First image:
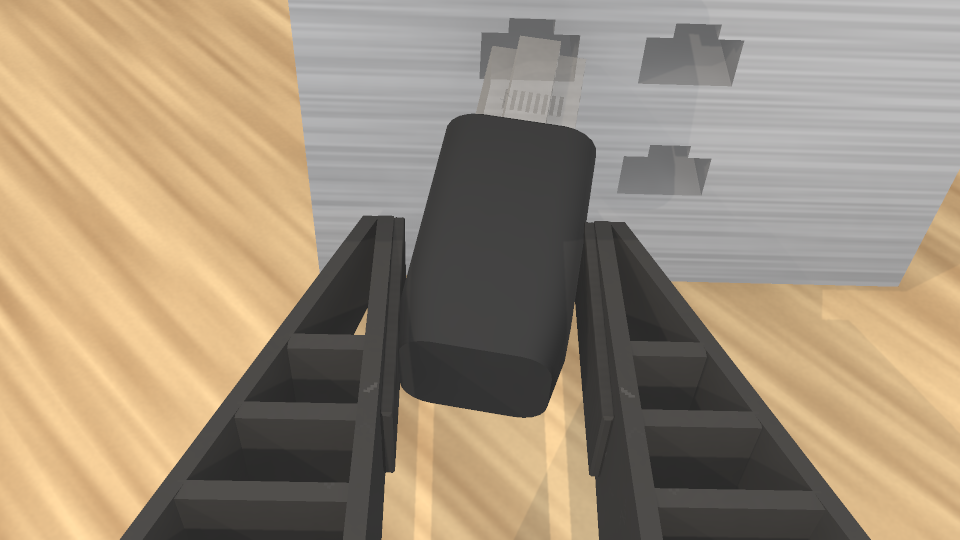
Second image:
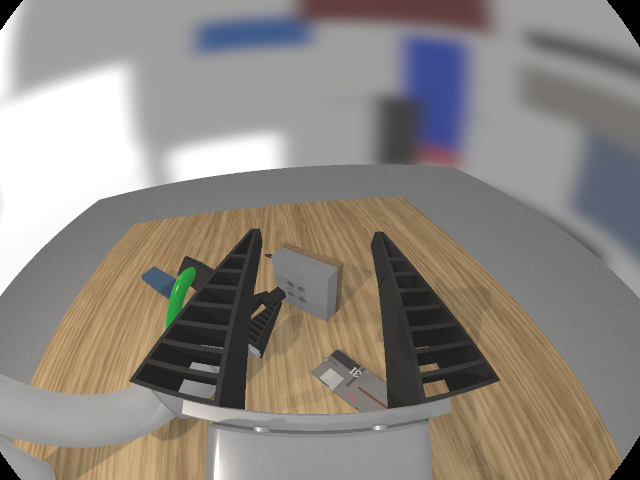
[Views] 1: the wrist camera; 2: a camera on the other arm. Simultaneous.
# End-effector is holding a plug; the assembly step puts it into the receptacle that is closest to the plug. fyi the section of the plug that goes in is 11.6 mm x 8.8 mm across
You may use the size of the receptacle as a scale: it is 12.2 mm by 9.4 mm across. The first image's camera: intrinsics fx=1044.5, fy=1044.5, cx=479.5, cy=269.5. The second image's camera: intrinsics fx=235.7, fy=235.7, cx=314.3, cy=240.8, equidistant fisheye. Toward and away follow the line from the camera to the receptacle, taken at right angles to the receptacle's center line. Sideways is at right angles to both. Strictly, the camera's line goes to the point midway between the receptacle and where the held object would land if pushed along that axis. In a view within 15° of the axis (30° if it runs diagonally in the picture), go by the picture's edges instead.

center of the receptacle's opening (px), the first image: (528, 57)
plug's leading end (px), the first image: (537, 71)
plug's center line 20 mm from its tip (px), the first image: (513, 190)
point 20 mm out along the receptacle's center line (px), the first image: (534, 166)
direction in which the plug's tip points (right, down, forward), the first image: [0.17, -0.79, 0.59]
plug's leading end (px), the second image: (289, 286)
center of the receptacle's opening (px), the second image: (290, 284)
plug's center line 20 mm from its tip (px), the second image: (279, 293)
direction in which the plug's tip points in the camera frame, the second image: [0.68, -0.46, 0.57]
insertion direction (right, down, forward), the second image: [0.55, -0.45, 0.71]
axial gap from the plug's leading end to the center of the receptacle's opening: 2.4 mm
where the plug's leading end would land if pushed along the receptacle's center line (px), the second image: (290, 285)
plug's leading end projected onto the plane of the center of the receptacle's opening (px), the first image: (536, 59)

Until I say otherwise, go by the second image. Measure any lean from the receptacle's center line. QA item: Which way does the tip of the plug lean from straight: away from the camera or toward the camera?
The tip leans 10° toward the camera.

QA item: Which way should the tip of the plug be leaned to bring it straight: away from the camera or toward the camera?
The tip should be leaned 10° away from the camera.

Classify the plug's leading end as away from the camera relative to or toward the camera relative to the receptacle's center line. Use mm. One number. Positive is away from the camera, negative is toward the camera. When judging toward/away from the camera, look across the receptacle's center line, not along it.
-0.4

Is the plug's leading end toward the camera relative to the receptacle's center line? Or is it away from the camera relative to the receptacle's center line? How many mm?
toward, 0.4 mm

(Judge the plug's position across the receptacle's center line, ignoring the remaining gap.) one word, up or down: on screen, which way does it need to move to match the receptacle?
up

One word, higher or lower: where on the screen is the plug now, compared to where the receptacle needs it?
lower

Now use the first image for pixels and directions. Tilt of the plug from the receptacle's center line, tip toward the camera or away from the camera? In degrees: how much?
toward, 4°

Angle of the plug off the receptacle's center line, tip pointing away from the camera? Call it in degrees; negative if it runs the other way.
-4
